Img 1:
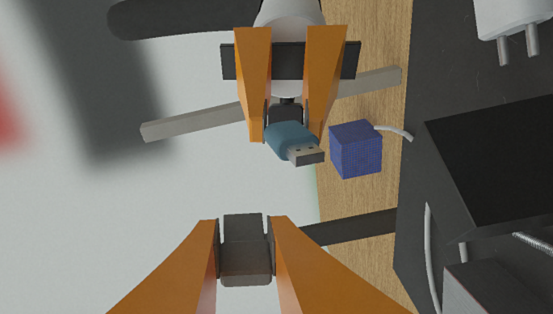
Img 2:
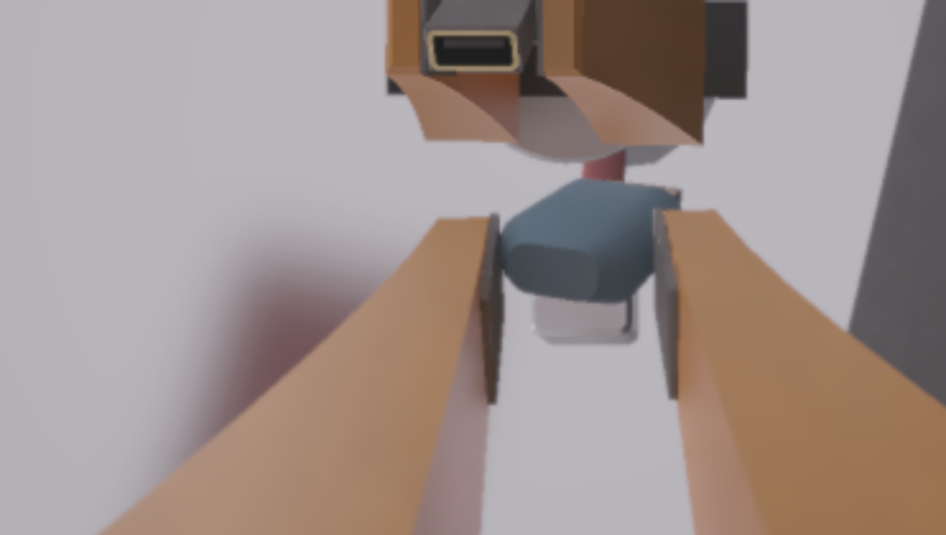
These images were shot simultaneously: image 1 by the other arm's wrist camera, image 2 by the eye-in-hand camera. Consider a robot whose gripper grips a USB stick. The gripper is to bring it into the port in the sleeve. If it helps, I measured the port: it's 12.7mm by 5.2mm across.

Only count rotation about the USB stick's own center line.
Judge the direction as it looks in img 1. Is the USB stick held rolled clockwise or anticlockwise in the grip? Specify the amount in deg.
anticlockwise, 4 deg
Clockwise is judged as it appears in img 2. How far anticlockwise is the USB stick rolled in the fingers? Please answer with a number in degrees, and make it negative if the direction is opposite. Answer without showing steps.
-4
